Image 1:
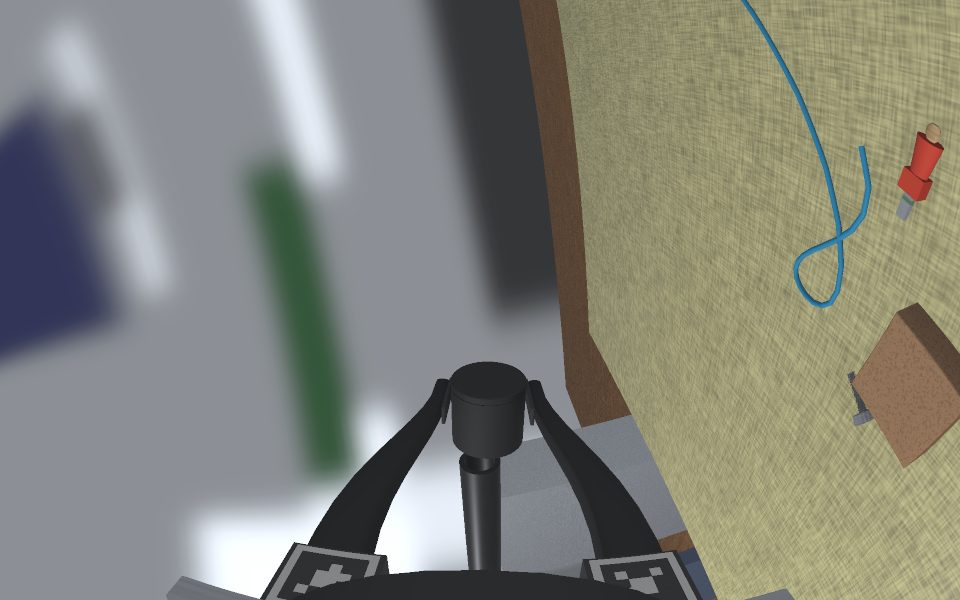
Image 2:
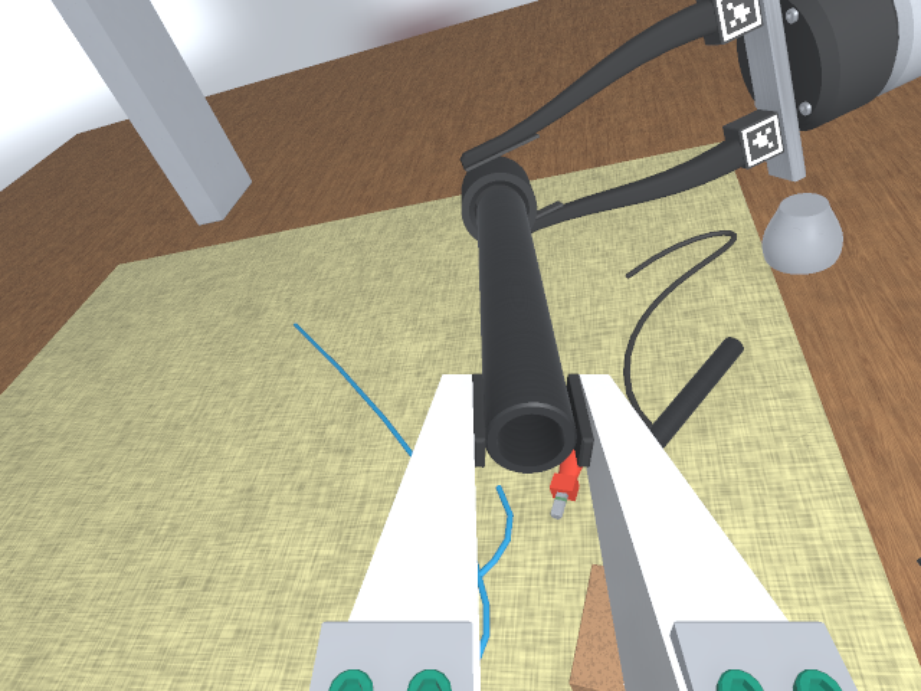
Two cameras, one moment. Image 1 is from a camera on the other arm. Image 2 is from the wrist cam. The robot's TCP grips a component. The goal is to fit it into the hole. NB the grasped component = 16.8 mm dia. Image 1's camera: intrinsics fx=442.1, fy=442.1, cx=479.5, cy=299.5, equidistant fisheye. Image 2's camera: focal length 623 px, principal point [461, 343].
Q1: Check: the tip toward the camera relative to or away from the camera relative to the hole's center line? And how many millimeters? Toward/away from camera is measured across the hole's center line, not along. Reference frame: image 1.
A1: toward, 1 mm

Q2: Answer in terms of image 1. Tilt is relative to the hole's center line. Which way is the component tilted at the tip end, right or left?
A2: Left

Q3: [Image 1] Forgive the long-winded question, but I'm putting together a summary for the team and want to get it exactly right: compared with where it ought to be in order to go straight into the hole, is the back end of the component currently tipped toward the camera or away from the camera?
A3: Away

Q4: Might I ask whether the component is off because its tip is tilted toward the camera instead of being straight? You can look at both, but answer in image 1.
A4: Yes

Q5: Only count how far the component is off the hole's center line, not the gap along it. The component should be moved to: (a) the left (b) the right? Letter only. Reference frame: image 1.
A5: b

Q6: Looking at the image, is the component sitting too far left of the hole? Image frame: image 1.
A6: Yes
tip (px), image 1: [479, 460]
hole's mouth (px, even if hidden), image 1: [487, 436]
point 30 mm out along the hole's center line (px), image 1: [486, 490]
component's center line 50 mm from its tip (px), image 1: [483, 536]
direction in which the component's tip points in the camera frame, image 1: [-0.03, -0.93, -0.36]
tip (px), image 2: [501, 211]
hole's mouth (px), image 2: [499, 210]
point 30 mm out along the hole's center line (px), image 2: [504, 238]
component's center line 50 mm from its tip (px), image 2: [509, 274]
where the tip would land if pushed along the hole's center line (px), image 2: [499, 202]
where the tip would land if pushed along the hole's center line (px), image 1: [480, 438]

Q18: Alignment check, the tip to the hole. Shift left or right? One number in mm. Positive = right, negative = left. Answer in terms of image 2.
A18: -1
